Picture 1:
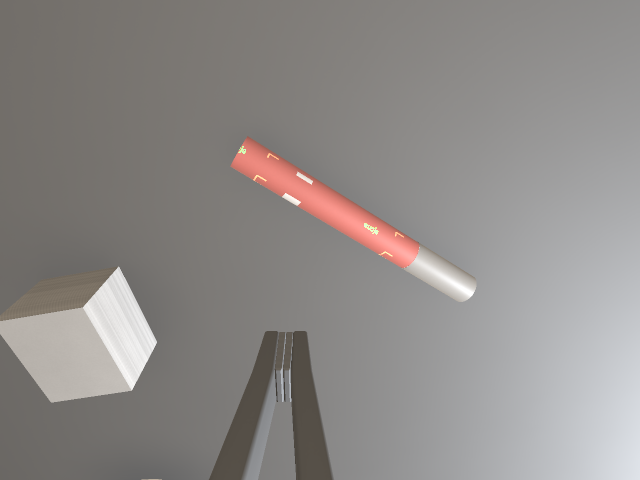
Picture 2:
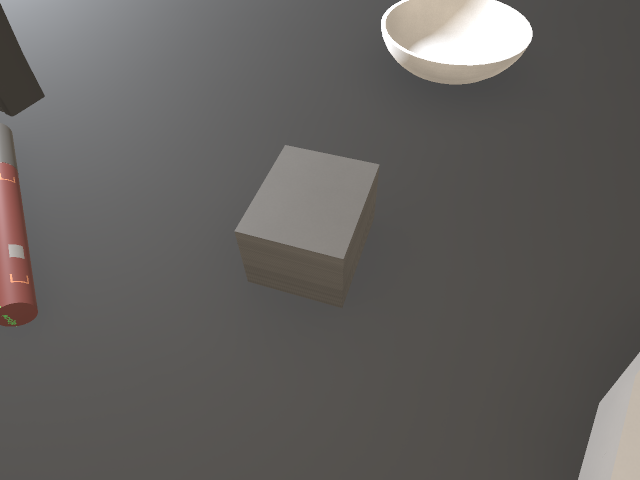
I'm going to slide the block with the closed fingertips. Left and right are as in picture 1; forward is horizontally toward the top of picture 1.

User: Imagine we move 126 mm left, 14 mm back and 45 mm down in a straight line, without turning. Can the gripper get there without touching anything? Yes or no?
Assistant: No
